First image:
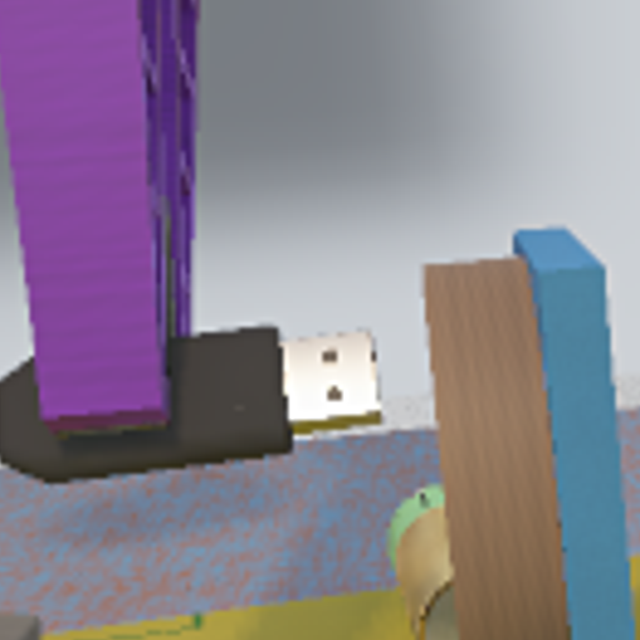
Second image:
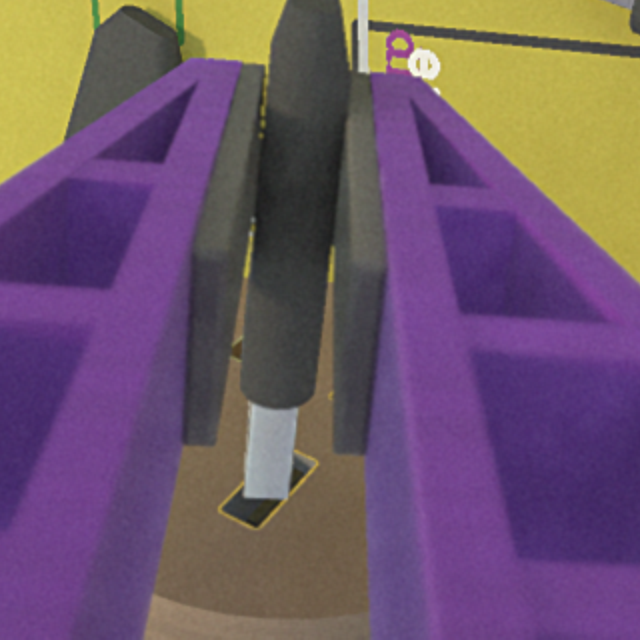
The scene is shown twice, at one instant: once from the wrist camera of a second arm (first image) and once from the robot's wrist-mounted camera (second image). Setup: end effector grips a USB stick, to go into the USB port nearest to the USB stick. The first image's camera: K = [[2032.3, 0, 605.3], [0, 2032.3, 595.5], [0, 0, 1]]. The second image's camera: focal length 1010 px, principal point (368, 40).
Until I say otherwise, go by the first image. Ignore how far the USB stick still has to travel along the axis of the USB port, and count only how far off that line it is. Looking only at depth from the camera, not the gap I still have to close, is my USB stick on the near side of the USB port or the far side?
It's on the far side.
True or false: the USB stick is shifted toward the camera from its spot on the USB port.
False
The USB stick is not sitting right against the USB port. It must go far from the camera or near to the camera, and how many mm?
Near to the camera, by 1.2 mm.
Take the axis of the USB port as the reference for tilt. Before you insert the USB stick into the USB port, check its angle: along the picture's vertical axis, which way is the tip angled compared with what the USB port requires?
Up
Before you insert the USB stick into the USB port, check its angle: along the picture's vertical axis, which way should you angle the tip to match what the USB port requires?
Down
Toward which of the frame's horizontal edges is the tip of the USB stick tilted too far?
Toward the top edge
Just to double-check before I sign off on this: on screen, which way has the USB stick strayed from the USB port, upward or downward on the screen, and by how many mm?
Upward, 4.7 mm
